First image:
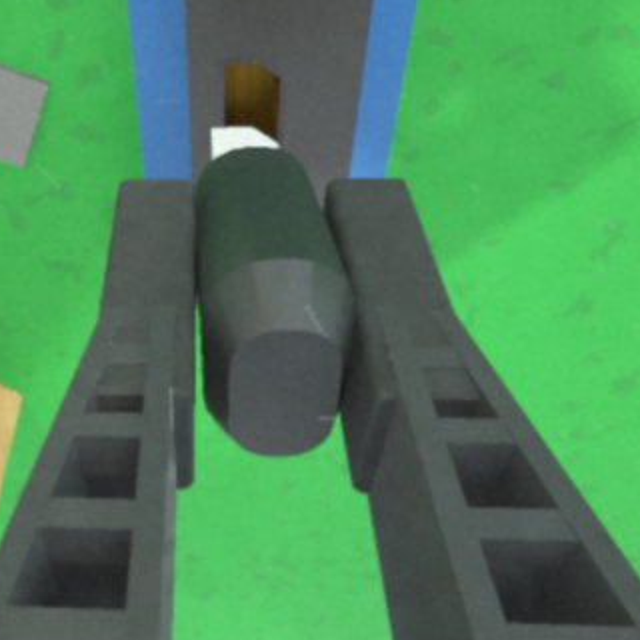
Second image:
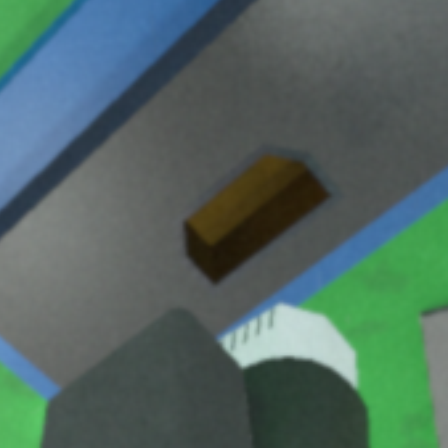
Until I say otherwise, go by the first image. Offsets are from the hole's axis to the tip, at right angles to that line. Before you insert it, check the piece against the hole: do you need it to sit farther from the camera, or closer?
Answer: Farther

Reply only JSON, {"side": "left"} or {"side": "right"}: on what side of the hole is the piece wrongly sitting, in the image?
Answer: {"side": "left"}

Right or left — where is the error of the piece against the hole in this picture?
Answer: Left

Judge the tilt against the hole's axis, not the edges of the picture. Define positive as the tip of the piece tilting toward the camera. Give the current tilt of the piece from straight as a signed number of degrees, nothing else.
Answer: -9

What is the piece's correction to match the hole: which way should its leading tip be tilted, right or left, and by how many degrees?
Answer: Right, 3 degrees

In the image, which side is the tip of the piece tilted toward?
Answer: Left
